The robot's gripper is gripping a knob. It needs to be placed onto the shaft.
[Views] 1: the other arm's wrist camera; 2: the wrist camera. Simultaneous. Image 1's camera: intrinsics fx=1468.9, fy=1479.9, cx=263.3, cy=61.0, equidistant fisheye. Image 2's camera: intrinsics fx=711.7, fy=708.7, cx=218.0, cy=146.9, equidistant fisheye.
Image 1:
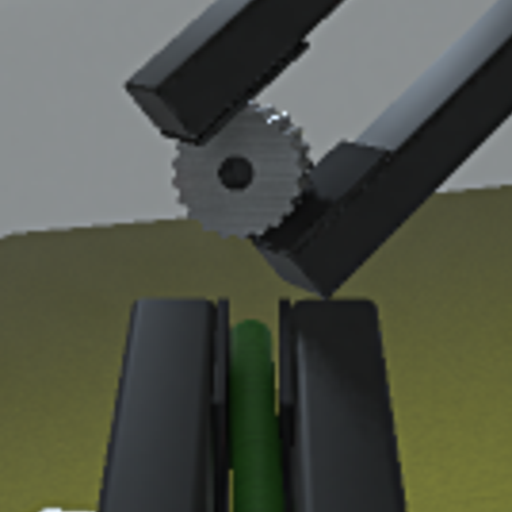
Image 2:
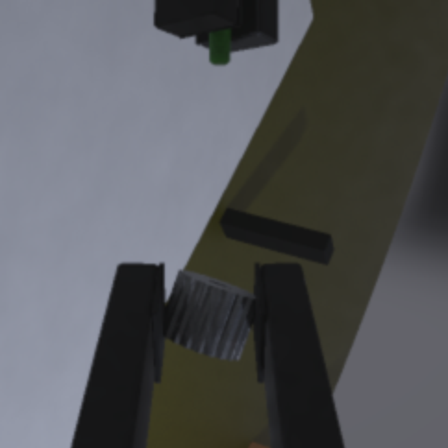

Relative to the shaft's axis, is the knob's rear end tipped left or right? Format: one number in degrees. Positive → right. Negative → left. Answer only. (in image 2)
-20

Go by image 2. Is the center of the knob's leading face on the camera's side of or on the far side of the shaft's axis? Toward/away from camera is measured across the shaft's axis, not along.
far side

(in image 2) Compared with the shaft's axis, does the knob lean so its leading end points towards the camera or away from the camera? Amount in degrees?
2° towards

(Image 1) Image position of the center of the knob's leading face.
(236, 173)

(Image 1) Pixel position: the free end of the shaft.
(250, 335)

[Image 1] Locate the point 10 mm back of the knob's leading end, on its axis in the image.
(245, 167)

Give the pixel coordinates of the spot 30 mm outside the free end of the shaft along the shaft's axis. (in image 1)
(245, 239)

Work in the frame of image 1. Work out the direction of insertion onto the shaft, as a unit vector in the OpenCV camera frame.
[0.03, 0.31, -0.95]

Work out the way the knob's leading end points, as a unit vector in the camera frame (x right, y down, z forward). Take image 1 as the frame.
[-0.14, 0.02, -0.99]

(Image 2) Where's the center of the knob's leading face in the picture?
(220, 284)

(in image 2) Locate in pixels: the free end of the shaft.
(219, 63)

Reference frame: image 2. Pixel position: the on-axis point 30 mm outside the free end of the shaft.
(220, 176)

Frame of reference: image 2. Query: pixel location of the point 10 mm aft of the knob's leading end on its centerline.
(207, 320)

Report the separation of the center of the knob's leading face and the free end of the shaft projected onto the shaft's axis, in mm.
58.1

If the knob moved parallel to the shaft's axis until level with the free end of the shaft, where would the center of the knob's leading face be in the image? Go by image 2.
(219, 65)

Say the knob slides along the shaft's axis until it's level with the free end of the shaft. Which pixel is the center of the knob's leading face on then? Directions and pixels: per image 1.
(241, 341)
